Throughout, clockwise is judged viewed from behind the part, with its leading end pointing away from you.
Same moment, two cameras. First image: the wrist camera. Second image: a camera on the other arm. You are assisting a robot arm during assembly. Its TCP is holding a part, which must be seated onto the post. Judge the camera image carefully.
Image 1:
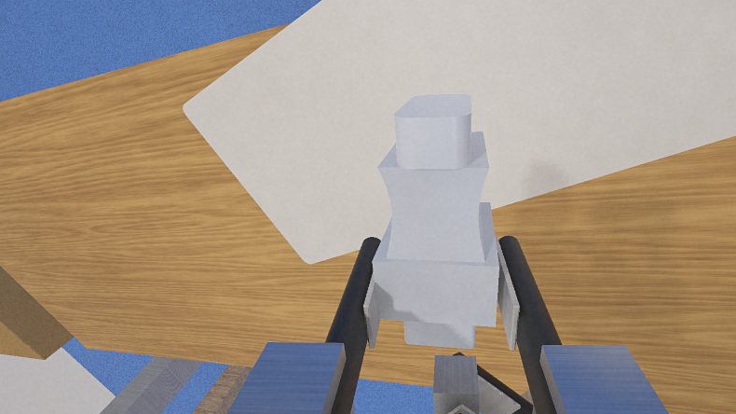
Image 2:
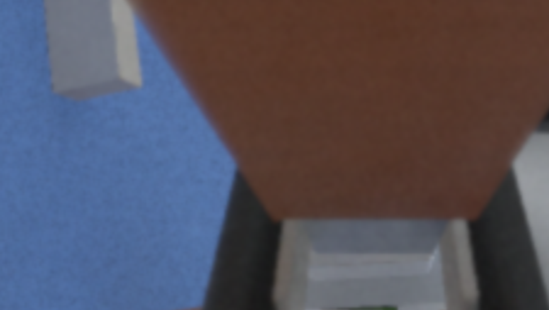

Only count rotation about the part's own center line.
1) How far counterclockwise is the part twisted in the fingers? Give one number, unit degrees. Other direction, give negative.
-5
